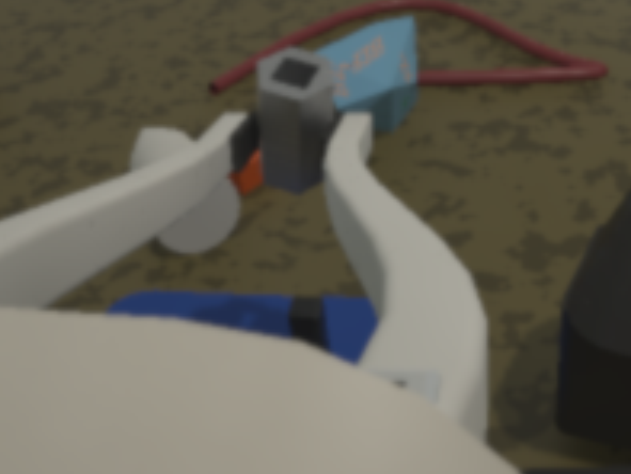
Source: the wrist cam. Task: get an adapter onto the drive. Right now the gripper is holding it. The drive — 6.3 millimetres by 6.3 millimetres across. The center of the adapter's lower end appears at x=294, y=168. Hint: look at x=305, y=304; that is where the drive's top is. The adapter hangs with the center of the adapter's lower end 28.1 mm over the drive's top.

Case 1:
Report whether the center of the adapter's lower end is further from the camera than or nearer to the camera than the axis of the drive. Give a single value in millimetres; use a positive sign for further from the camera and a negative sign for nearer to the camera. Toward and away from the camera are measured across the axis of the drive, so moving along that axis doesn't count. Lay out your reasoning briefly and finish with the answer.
Lower end at x=294, y=168, drive at x=305, y=304
Gap along the axis ≈ 28.1 mm
Pushed straight on, it lands at x=310, y=288
Its miss has a component of 15.5 px further from the camera
Scale that way ≈ 3.17 px/mm
Offset = 15.5 / 3.17 = 4.9 mm
Answer: 4.9
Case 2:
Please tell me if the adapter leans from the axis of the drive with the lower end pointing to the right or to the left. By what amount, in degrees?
5 degrees left
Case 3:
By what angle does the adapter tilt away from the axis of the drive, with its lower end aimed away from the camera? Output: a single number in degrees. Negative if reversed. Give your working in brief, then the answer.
If it were straight, the adapter would be seen about 59° from end-on
It's seen about 45° from end-on
Its rear end leans 59 - 45 = 14° nearer to the camera, so its lower end points further from the camera
Answer: 14
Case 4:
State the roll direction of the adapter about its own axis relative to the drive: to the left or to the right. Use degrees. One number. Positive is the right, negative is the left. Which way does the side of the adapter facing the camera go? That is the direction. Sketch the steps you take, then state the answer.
Across its lower end, its midline runs from x=261, y=158 to x=327, y=178
Matched to the drive, that would run from x=259, y=163 to x=329, y=173
So it's rolled about 13° to the left
Answer: -13
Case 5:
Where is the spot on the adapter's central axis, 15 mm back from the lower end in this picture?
x=294, y=107
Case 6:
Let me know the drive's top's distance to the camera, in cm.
18.5 cm
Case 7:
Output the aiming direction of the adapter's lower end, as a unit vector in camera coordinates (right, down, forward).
[-0.15, 0.74, 0.65]
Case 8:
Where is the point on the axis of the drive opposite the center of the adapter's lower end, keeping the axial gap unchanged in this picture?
x=287, y=183
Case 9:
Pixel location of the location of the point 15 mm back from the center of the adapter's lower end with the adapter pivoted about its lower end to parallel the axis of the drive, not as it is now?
x=285, y=95
